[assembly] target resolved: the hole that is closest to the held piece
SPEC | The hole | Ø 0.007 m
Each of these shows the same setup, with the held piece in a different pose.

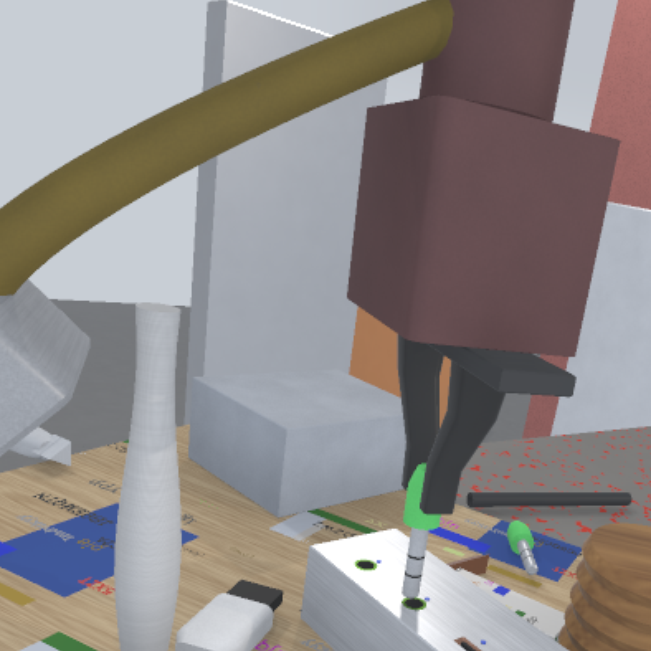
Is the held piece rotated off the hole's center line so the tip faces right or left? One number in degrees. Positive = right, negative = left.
1
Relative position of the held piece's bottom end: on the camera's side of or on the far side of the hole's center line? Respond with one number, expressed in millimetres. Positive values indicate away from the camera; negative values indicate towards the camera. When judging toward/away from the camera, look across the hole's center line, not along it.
1.6
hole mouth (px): (414, 603)

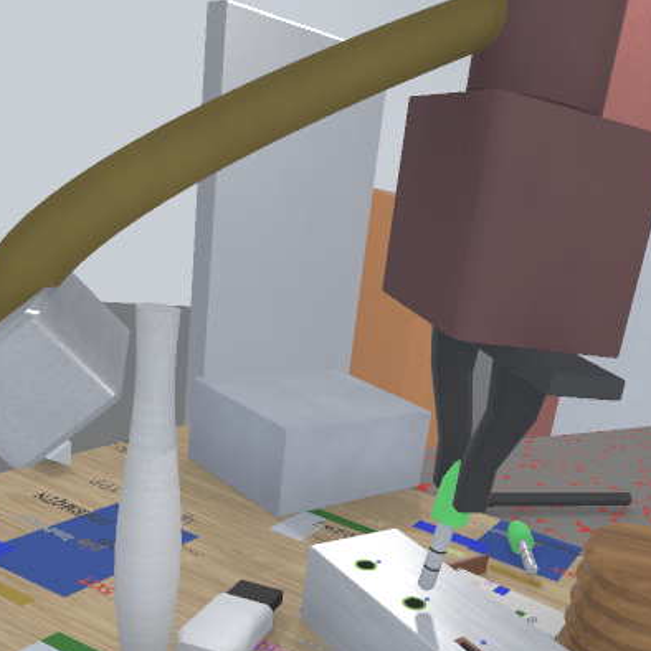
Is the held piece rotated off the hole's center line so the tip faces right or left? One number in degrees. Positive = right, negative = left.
-7
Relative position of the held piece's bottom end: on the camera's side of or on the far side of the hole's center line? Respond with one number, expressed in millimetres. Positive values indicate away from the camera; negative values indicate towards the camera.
1.8
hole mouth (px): (414, 603)

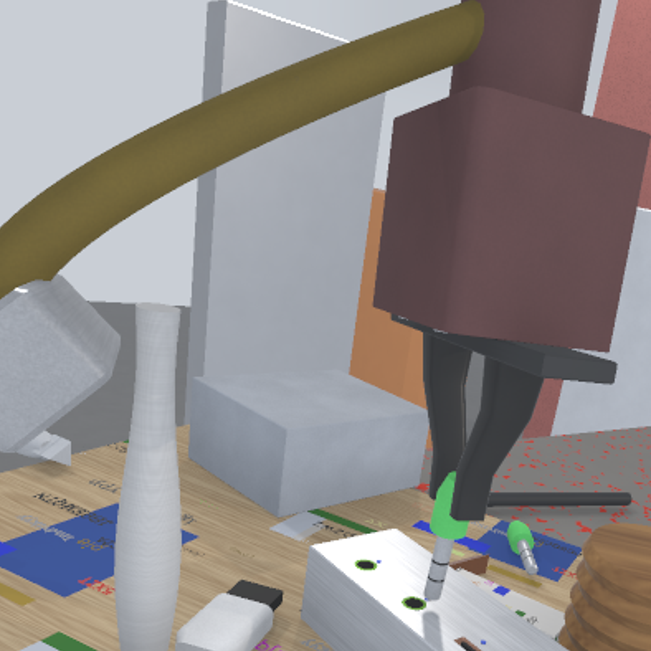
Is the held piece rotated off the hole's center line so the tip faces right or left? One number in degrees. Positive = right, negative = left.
-2
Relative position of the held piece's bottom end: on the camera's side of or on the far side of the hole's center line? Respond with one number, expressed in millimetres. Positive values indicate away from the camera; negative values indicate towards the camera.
-0.1
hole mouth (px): (414, 603)

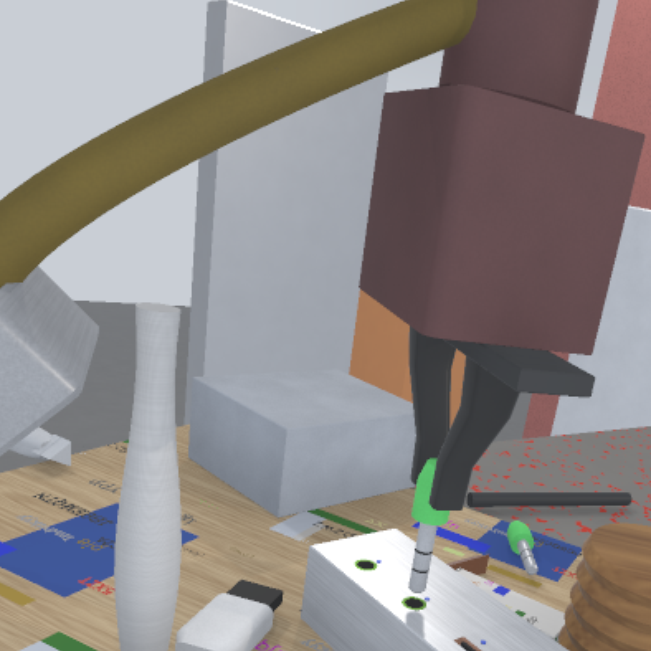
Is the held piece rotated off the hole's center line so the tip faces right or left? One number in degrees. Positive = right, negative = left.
0
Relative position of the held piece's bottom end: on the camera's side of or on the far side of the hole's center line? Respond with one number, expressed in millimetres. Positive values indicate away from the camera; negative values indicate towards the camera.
0.0
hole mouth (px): (414, 603)

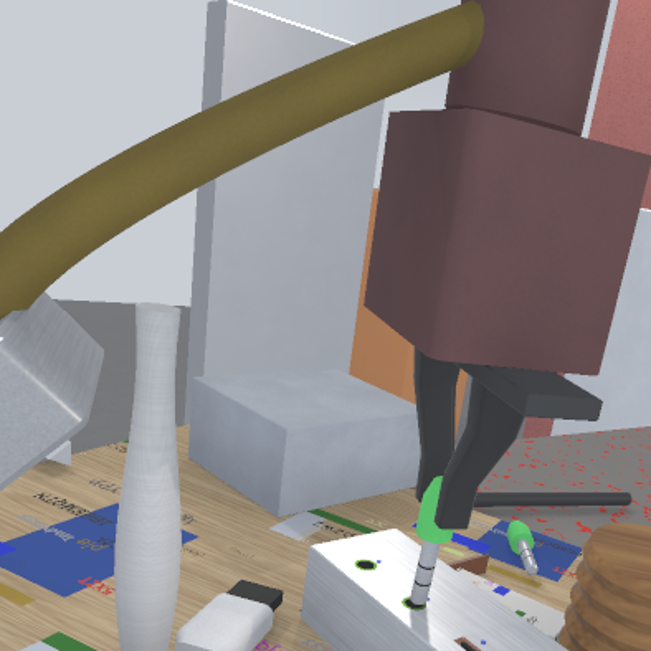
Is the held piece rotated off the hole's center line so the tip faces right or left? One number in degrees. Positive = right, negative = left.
-2
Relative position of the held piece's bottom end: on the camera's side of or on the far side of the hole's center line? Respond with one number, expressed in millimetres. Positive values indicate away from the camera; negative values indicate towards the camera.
0.8
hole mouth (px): (414, 603)

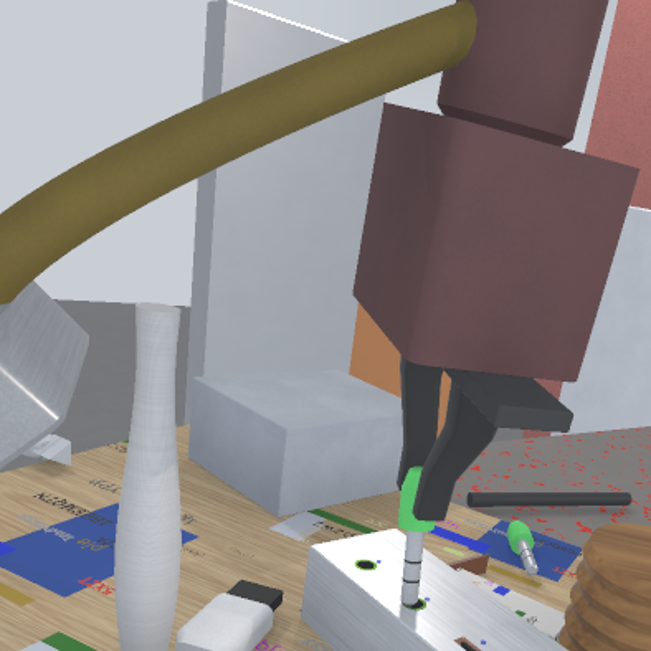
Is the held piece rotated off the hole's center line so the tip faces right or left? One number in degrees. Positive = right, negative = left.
4
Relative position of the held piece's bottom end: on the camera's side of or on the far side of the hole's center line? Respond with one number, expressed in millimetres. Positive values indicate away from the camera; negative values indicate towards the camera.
-0.9
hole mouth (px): (414, 603)

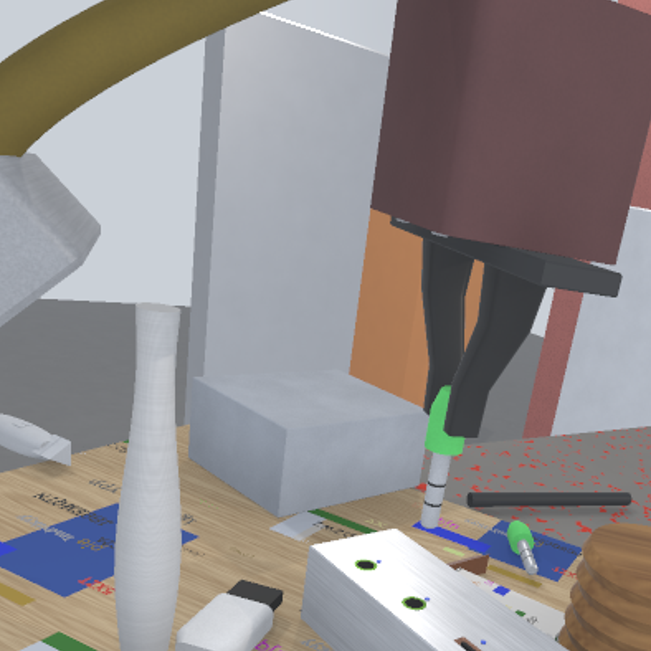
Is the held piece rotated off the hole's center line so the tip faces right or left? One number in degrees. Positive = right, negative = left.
0
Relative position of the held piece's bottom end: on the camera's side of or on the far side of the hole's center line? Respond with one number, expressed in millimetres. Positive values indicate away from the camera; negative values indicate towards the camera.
0.0
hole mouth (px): (414, 603)

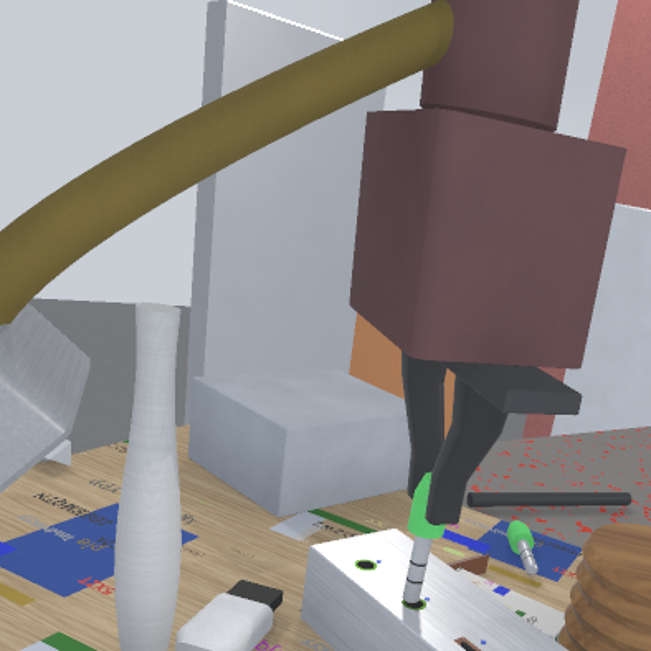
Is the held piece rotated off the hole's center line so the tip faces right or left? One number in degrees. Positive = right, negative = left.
-2
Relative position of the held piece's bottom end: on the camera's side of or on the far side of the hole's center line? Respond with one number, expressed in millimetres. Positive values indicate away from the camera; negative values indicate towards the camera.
1.6
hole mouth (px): (414, 603)
